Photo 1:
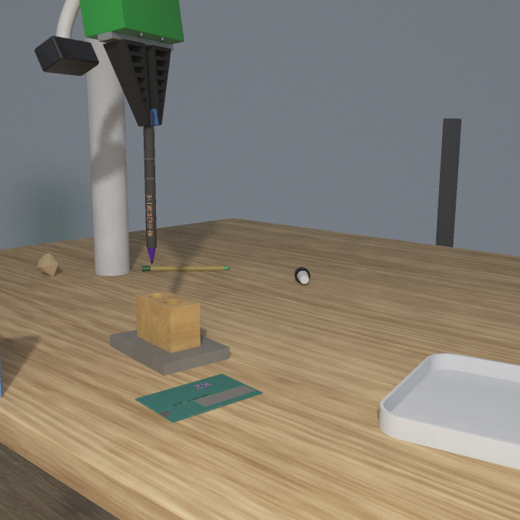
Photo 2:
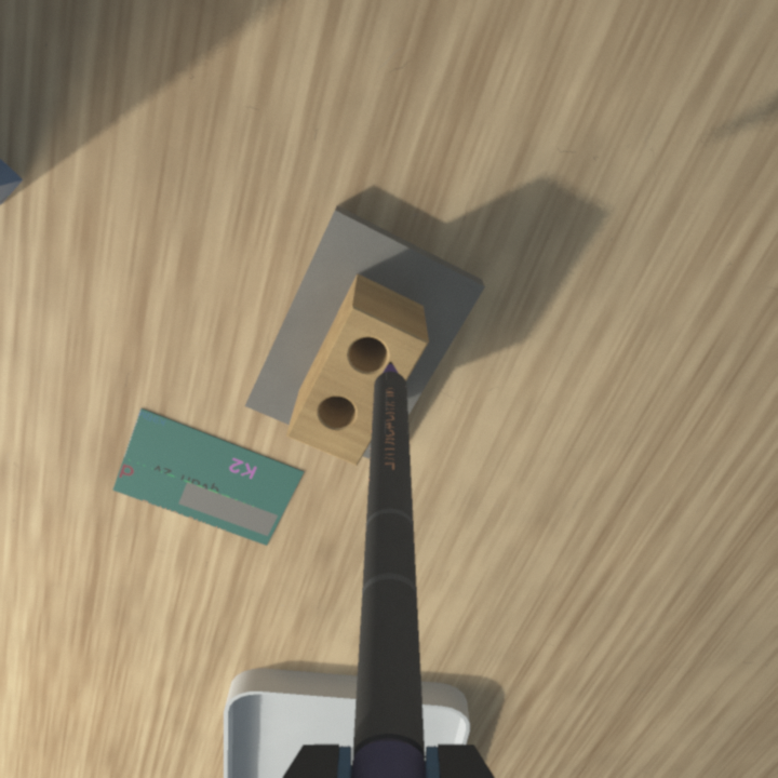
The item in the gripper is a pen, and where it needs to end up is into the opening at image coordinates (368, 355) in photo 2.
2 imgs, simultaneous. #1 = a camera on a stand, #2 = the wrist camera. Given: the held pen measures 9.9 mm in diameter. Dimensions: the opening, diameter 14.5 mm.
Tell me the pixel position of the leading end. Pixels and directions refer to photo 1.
[151, 264]

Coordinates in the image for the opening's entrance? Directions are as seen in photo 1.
[156, 295]

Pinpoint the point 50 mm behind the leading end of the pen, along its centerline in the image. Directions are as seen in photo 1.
[150, 212]

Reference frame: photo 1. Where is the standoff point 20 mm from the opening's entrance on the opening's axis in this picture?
[156, 275]

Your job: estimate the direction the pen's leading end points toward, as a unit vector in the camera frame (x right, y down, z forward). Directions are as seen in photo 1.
[-0.01, 0.98, 0.20]

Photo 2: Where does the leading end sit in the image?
[390, 362]

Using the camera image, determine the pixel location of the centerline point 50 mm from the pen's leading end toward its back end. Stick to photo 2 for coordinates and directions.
[390, 445]

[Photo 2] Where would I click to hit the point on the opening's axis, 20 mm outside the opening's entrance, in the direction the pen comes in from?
[366, 378]

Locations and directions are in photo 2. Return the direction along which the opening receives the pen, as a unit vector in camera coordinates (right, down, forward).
[0.00, -0.44, 0.90]

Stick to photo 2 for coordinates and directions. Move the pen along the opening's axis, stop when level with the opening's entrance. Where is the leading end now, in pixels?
[390, 331]

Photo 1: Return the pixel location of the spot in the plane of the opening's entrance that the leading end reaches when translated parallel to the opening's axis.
[152, 292]

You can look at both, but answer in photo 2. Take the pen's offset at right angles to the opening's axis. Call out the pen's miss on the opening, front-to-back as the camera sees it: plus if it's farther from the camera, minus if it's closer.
-10 mm

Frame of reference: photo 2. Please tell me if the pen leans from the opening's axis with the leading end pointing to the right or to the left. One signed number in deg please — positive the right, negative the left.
0

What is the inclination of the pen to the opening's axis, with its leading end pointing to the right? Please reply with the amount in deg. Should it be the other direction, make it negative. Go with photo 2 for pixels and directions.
0

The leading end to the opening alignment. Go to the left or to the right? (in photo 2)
left

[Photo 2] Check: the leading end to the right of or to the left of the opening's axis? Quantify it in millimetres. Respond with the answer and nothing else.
right, 8 mm
